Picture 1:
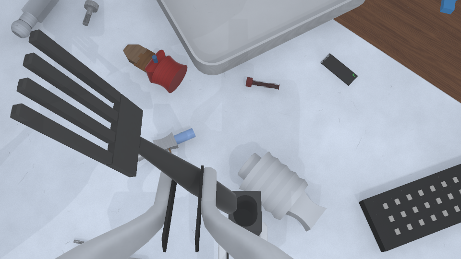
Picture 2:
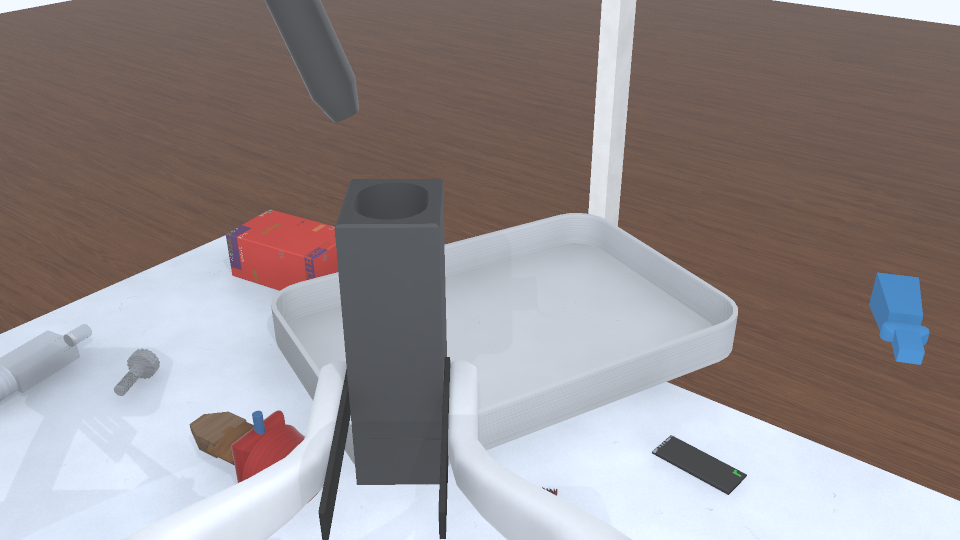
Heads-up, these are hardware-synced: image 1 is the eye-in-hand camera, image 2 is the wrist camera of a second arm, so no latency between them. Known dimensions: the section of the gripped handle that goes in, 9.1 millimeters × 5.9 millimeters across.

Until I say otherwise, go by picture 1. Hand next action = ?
Tilt the gripped handle's rear end 22° to the right and 3° toward the bottom of the picture, pivoting on its leading end. Move the gripped handle 5.6 mm to the right. Then slide it straight in.
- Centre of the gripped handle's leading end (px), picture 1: [233, 204]
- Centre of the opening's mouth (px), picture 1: [245, 210]
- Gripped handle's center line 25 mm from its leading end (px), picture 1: [208, 189]
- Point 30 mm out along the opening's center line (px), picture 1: [249, 197]
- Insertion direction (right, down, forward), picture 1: [-0.01, 0.35, 0.94]
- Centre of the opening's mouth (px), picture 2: [391, 200]
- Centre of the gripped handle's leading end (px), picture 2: [346, 114]
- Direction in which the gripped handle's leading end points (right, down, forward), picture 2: [0.37, 0.85, 0.38]
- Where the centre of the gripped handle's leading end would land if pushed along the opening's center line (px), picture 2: [353, 199]
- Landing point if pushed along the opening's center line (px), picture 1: [232, 210]
